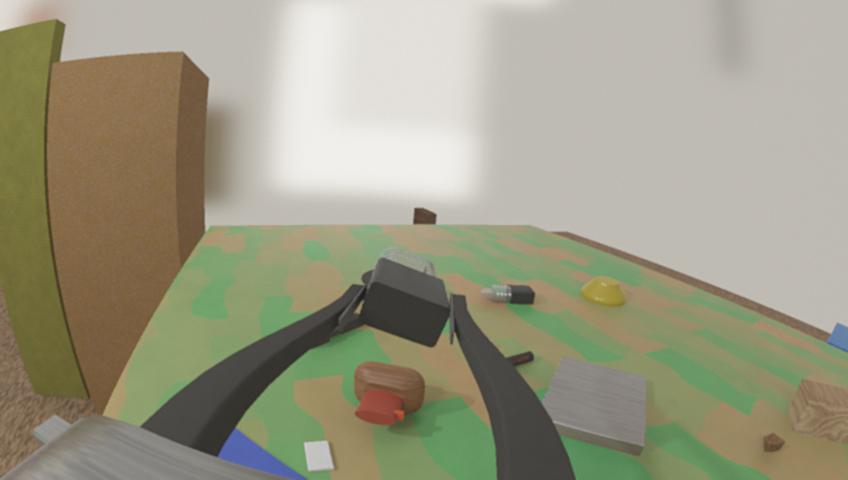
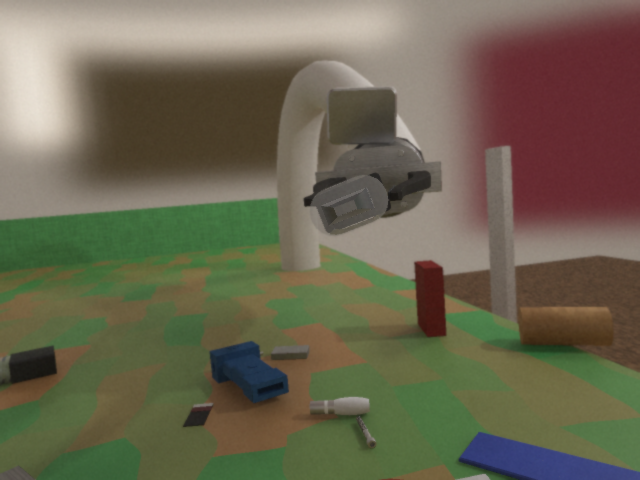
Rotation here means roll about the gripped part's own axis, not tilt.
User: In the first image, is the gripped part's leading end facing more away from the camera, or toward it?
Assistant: Away
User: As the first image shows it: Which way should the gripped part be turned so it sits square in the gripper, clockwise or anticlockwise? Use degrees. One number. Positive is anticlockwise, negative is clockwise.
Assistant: 18
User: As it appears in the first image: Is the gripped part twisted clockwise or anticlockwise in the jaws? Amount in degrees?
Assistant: Clockwise, 18°
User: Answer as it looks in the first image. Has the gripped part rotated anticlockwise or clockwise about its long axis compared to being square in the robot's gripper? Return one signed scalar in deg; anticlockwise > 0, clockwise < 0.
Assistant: -18
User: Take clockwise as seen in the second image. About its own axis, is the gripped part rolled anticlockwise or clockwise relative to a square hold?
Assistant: Anticlockwise
